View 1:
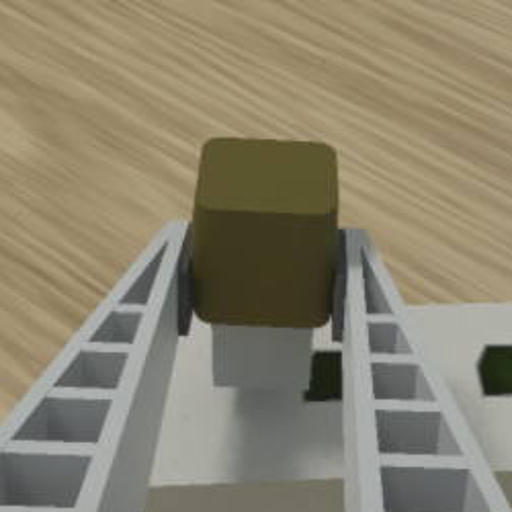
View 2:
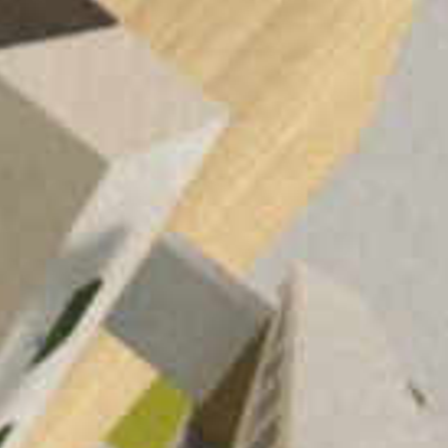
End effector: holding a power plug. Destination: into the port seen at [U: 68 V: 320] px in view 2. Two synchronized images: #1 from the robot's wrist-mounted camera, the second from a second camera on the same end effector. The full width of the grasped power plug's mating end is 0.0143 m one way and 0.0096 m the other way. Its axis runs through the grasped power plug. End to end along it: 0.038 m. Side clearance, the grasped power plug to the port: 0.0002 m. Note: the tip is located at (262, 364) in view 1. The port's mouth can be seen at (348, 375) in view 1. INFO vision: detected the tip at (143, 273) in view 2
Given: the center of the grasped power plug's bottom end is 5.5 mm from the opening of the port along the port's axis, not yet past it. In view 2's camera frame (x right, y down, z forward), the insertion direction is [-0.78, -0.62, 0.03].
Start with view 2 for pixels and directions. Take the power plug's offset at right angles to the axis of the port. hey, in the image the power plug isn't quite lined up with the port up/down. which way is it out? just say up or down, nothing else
up
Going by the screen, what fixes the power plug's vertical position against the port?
Bring it lower
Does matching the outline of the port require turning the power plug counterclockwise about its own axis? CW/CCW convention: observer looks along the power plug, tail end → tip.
yes
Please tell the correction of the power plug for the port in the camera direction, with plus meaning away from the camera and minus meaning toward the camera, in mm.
+9 mm
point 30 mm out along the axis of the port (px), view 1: (362, 238)
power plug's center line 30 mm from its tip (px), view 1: (266, 220)
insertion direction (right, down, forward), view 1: [-0.06, 0.72, 0.69]
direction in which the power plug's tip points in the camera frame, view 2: [-0.78, -0.63, 0.03]
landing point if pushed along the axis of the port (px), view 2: (110, 247)
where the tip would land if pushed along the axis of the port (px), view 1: (262, 387)
